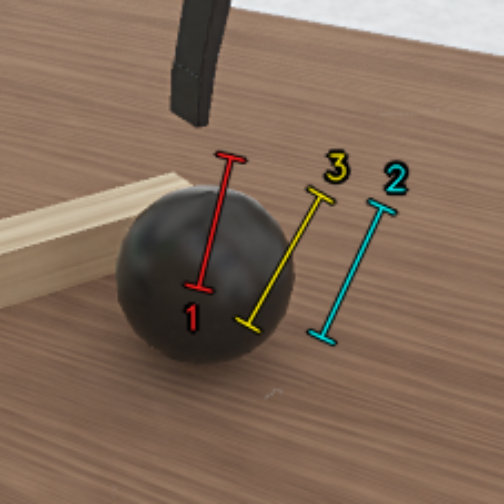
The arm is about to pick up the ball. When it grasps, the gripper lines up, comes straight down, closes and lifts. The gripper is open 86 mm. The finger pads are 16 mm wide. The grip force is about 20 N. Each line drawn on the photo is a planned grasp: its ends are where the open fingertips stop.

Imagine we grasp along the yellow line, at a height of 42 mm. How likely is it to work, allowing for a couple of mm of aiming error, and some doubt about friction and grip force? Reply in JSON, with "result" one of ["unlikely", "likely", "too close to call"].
{"result": "unlikely"}
